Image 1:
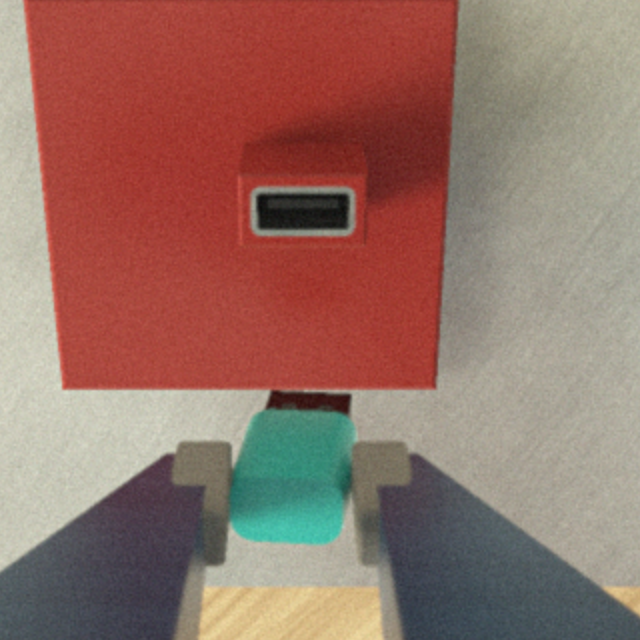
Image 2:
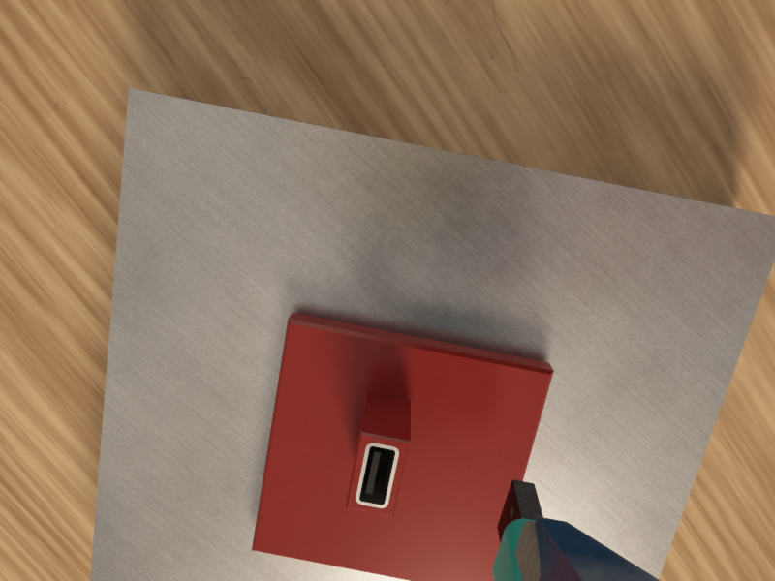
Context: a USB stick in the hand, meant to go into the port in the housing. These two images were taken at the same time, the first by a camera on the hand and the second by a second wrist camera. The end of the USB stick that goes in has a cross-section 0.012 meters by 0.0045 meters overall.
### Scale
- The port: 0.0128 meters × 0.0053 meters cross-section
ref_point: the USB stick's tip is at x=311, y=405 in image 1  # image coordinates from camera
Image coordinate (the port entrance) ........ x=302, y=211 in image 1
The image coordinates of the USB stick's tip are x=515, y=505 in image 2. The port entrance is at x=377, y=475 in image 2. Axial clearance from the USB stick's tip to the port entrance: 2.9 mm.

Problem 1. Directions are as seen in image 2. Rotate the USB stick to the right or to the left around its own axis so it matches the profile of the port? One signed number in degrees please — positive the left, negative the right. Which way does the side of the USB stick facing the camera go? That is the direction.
0

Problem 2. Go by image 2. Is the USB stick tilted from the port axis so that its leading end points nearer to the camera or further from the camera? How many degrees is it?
6 degrees nearer

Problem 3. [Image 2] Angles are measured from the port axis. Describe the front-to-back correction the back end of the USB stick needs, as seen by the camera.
Leaning toward the camera

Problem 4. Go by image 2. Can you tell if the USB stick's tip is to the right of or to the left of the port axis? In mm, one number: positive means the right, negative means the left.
27.0

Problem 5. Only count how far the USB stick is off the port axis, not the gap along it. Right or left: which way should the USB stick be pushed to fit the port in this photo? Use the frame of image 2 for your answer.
It should be pushed to the left.

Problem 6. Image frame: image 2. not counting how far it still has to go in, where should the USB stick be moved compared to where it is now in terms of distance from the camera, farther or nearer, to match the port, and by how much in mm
nearer, 7.0 mm
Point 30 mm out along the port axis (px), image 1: x=303, y=280
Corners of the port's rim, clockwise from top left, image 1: x=256, y=192, x=349, y=192, x=349, y=230, x=256, y=230
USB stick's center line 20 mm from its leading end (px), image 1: x=296, y=468
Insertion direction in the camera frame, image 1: [0.00, -0.45, 0.89]
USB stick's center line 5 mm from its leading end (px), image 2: x=519, y=523
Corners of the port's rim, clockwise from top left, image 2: x=370, y=445, x=396, y=450, x=384, y=505, x=358, y=500
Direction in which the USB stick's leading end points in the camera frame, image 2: [0.06, -0.35, 0.94]
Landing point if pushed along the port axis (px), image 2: x=513, y=496
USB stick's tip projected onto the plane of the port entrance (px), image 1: x=311, y=397
